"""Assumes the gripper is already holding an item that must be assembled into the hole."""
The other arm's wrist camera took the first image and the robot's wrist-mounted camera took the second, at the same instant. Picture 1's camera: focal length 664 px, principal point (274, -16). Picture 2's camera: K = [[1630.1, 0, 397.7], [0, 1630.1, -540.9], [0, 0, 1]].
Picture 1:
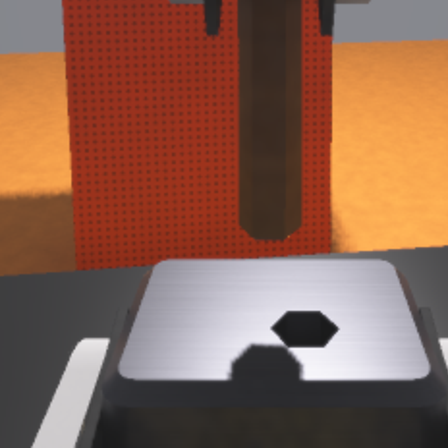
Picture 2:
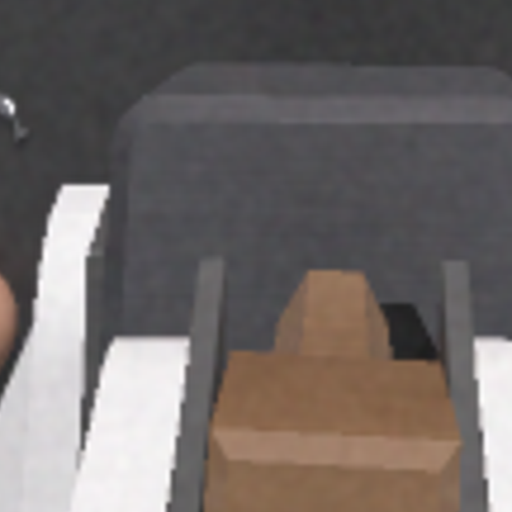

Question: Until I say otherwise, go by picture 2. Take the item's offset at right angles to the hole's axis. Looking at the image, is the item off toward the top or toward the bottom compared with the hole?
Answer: It's off toward the top of the image.
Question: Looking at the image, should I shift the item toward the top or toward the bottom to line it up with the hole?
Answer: Shift it toward the bottom of the image.
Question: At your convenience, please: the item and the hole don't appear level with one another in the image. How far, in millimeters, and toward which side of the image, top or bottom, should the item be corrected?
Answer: Toward the bottom, 4.7 mm
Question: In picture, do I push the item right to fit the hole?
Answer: Yes
